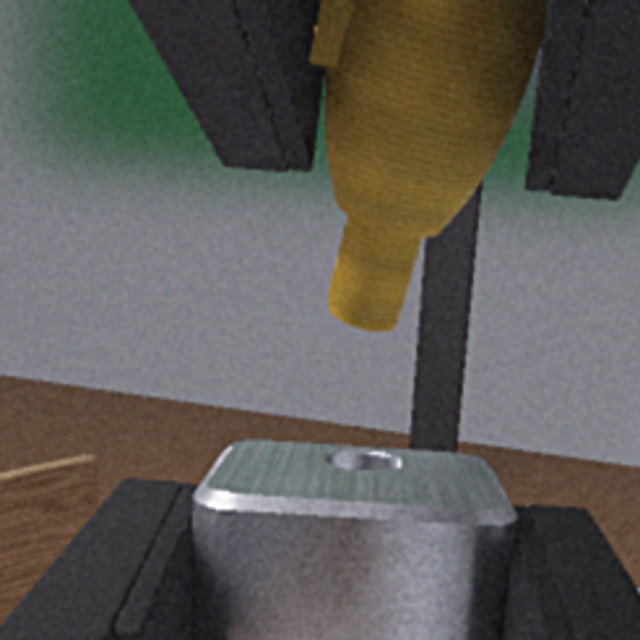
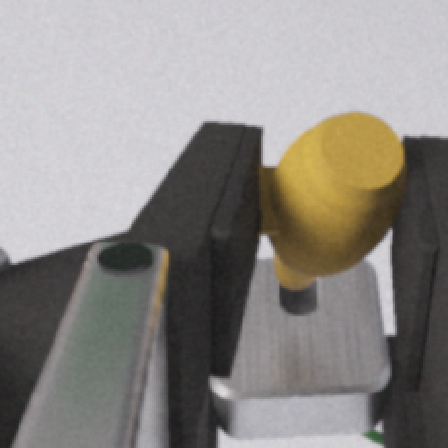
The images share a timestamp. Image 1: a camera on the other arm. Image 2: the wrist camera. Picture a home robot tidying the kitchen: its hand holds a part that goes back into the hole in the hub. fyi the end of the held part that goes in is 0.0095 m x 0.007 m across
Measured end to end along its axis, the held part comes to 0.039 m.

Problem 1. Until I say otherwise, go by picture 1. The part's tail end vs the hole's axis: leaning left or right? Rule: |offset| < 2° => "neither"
right

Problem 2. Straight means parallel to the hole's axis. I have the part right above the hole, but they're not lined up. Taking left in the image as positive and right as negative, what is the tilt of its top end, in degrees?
-11°

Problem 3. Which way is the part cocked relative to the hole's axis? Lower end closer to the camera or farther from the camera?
farther

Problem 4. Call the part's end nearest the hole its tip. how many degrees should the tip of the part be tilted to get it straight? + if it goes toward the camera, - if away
+18°

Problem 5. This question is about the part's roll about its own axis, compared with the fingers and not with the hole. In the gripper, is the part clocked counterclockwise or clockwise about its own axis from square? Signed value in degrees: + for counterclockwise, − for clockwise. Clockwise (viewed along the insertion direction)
9

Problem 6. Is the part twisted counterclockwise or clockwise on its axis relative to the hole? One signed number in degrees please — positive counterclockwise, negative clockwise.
4

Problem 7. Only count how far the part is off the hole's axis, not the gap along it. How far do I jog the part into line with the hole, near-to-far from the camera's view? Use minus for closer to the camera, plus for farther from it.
+5 mm

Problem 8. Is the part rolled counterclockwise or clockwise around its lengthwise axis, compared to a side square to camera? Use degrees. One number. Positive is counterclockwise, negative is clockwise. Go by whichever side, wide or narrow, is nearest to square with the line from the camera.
6

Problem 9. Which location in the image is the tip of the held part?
[361, 311]

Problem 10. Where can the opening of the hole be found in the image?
[363, 460]

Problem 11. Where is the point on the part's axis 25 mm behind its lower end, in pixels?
[438, 24]

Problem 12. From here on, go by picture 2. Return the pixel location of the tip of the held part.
[294, 263]

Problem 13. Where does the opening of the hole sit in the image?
[299, 291]

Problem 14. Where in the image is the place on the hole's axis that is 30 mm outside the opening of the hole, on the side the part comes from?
[299, 175]

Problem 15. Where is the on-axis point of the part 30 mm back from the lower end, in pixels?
[342, 181]

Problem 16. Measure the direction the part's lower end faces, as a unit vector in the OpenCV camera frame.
[-0.25, 0.40, 0.88]

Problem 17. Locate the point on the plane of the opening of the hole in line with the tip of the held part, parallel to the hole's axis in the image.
[294, 317]

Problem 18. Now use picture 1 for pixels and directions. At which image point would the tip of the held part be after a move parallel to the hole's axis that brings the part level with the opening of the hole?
[352, 469]

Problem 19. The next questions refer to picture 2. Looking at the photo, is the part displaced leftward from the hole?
Yes

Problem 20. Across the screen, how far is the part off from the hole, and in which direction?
1 mm to the left

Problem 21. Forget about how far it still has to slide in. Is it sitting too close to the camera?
Yes

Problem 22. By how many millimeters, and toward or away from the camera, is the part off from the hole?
5 mm toward the camera.
